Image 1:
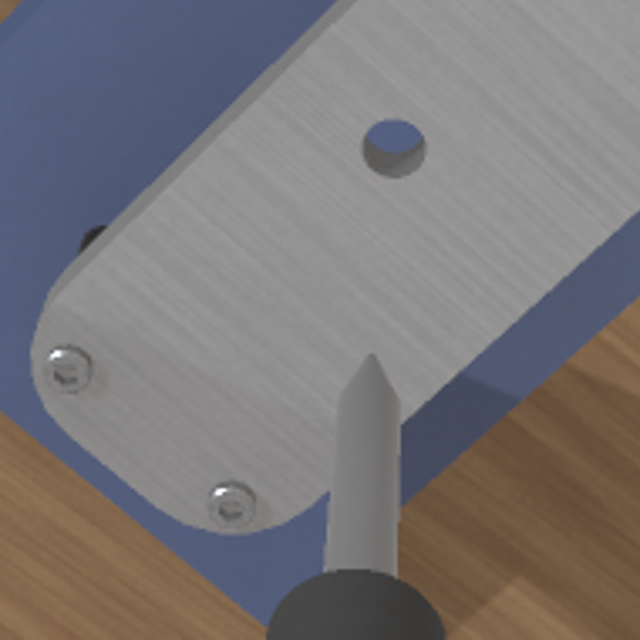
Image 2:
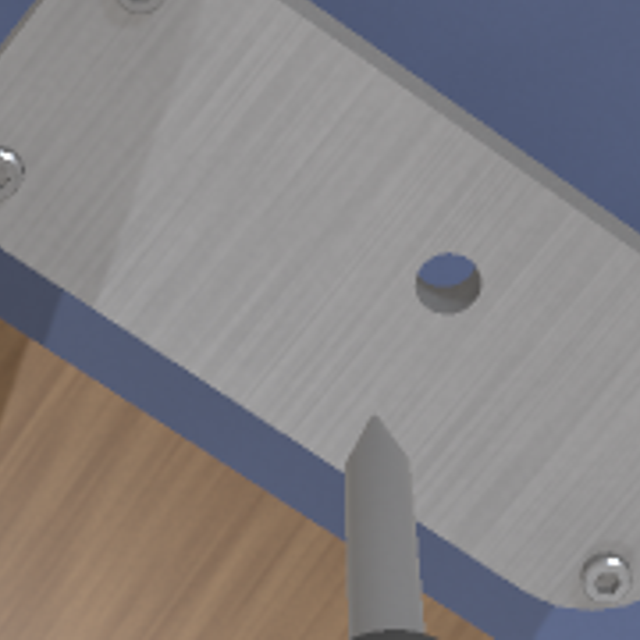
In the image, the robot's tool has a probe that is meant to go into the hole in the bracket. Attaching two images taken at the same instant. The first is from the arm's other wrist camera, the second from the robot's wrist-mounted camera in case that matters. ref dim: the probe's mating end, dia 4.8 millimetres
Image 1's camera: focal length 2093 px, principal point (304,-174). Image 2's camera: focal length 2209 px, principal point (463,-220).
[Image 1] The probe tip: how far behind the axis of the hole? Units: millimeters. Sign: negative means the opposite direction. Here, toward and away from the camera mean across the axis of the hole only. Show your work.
Image 1: tip at (371,357), hole at (393,148)
Image 2: tip at (374,419), hole at (448,283)
Let g be the gap along the axis, d the offset away from image 1's camera, and s the offset to the right in image 1
s ≈ -1.0 mm
In image 1 it looks 16.1 mm out along the axis: 0.43 g + 0.9 d + 0.01 s = 16.1
In image 2 it looks 9.0 mm out along the axis: 0.45 g - 0.06 d + 0.89 s = 9.0
Solving: g = 22.9 mm, d = 7.0 mm
So: 7.0
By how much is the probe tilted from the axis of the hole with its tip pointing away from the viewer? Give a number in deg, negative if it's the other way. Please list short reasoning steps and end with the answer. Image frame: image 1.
Tip at (371,357)
20 mm back along its center line: (363,512)
If it were straight, that would be at (363,512)
The difference has a component of 0.0 px away from the viewer
At about 12.57 px/mm, that's 0.0 / 12.57 = 0.0 mm
Its back end leans asin(0.0 / 20) = 0° that way
So: 0
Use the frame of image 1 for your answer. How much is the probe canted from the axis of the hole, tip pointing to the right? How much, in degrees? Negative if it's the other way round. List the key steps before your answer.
Tip at (371,357)
20 mm back along its center line: (363,512)
If it were straight, that would be at (363,512)
The difference has a component of 0.0 px to the left
At about 14.6 px/mm, that's 0.0 / 14.6 = 0.0 mm
Its back end leans asin(0.0 / 20) = 0° that way
So: 0
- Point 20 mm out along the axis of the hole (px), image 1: (389,260)
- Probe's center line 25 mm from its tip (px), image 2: (386,622)
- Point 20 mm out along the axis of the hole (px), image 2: (464,404)
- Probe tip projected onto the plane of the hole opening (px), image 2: (366,279)
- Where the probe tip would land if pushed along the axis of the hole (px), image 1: (378,218)
